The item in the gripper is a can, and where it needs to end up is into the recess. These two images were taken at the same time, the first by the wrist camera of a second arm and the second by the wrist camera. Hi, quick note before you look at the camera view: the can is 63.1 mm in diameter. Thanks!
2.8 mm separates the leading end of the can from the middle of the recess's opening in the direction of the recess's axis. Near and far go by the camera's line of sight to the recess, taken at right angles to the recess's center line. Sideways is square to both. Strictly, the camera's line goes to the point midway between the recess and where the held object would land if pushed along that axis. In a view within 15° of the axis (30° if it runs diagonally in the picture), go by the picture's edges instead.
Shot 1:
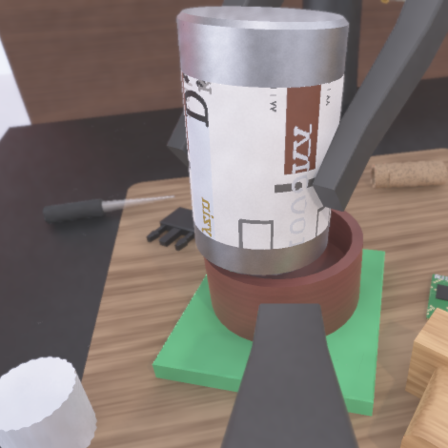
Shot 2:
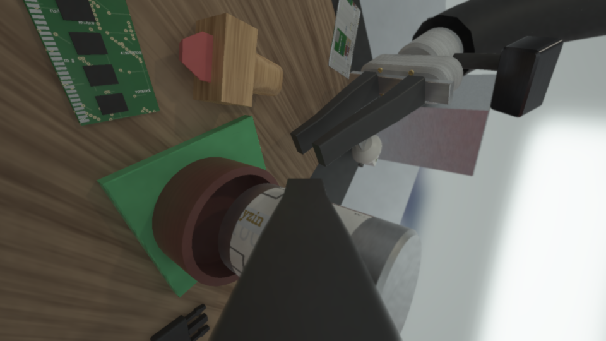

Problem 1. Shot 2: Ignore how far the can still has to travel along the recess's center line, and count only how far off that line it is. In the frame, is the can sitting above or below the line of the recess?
Above
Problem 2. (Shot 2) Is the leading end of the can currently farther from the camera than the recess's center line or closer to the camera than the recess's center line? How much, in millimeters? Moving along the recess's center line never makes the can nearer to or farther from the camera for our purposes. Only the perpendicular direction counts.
farther, 11.6 mm
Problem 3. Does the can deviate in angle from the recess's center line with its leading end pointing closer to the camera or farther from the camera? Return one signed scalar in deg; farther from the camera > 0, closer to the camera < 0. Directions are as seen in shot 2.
4.6
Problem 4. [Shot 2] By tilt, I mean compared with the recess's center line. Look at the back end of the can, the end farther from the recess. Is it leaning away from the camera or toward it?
Toward it
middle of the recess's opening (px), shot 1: (282, 234)
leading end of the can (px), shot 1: (262, 238)
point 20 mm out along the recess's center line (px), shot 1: (280, 199)
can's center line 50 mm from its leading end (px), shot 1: (262, 139)
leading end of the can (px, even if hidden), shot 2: (258, 226)
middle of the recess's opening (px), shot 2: (242, 225)
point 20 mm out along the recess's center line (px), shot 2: (263, 236)
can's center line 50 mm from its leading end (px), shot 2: (313, 255)
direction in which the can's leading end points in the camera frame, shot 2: [-0.76, -0.18, 0.63]
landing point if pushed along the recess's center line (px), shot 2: (255, 225)
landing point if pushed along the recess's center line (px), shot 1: (262, 243)
